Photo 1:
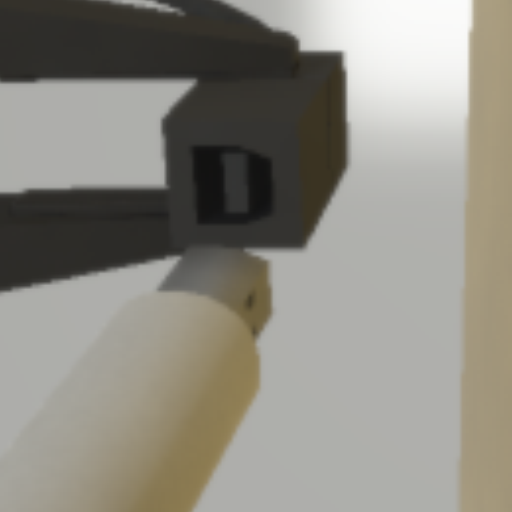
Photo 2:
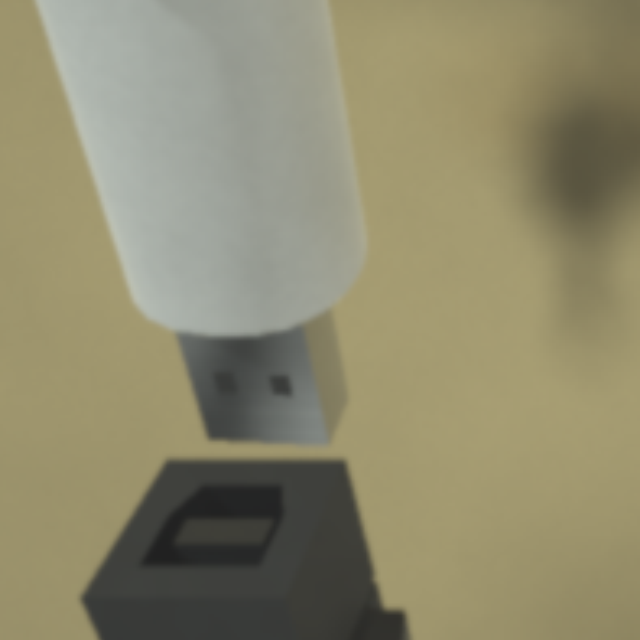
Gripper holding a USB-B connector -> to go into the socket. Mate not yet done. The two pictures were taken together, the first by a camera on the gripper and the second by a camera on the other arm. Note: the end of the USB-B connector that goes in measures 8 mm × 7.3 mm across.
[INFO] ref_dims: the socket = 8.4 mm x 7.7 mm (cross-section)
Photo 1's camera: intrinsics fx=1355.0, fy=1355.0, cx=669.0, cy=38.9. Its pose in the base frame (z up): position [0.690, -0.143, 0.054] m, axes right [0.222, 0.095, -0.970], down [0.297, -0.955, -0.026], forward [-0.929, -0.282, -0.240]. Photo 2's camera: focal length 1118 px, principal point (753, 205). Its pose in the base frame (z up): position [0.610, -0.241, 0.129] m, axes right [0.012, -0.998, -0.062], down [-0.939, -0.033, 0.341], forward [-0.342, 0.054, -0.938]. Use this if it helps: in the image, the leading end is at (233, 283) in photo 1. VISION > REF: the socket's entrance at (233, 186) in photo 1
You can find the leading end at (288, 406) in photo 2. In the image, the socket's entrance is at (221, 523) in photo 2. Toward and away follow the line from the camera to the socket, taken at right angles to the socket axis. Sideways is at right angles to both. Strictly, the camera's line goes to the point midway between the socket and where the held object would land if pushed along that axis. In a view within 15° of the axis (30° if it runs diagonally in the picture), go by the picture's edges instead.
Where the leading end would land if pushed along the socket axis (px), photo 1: (258, 241)
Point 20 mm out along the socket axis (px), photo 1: (167, 277)

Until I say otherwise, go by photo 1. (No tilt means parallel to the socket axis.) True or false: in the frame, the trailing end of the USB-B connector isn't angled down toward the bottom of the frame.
False

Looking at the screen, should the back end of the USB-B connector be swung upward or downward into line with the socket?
upward
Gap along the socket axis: 9.1 mm
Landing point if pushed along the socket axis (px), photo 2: (314, 501)
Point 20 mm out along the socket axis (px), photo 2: (143, 297)
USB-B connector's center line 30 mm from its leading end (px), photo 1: (93, 495)
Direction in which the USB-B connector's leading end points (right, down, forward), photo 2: [-0.07, 0.82, 0.57]

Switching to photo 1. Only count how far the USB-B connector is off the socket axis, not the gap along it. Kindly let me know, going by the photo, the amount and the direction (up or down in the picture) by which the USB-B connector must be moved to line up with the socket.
Up, 6.1 mm

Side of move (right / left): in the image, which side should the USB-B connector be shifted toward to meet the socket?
Left

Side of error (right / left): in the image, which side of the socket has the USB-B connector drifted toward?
Right

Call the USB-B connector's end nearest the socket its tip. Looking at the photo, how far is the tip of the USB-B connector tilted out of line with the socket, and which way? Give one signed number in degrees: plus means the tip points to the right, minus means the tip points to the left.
4°

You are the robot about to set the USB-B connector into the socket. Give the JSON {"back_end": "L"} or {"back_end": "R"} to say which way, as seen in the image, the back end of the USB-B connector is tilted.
{"back_end": "L"}

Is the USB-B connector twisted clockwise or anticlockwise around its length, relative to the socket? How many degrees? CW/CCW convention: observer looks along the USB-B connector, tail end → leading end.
0 deg

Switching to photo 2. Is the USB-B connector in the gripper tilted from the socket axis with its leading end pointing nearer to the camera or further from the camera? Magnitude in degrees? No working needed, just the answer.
Further, 5 deg

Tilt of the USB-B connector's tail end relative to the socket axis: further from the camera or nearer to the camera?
Nearer
